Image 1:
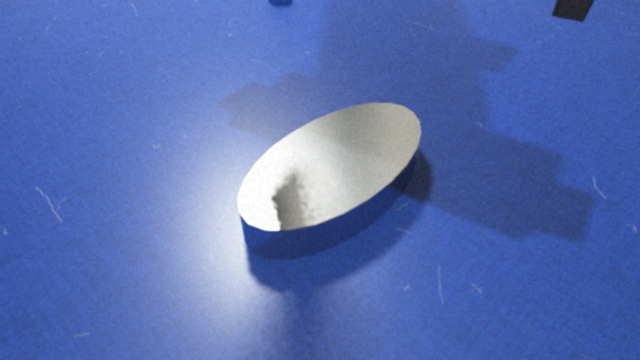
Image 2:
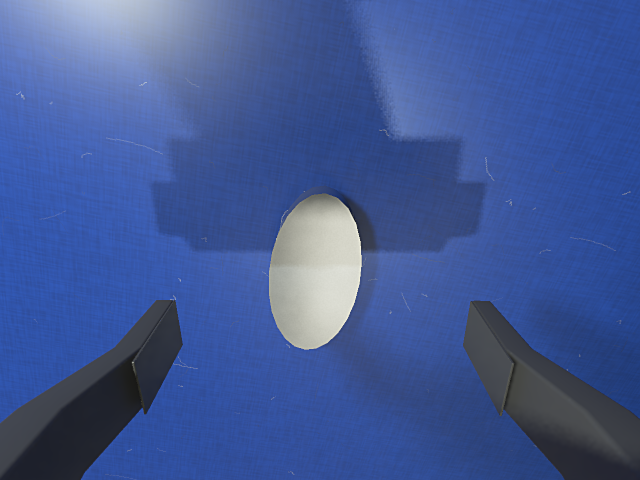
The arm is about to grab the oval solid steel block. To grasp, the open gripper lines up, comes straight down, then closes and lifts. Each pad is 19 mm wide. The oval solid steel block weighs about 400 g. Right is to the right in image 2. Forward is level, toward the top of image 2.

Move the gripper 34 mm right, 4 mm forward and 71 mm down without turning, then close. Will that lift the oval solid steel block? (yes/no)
no

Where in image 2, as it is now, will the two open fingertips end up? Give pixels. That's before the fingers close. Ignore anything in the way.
[288, 239] and [485, 239]

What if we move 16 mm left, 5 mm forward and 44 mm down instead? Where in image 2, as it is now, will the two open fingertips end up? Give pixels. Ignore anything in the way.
[176, 257] and [401, 258]

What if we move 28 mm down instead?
[201, 285] and [444, 285]

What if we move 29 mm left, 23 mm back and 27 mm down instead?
[142, 331] and [372, 331]

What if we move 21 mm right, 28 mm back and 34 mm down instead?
[256, 331] and [477, 332]

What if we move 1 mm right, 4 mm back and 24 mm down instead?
[202, 297] and [448, 297]

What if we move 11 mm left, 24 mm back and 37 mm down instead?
[189, 320] and [409, 321]

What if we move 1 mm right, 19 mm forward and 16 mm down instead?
[190, 257] and [463, 257]
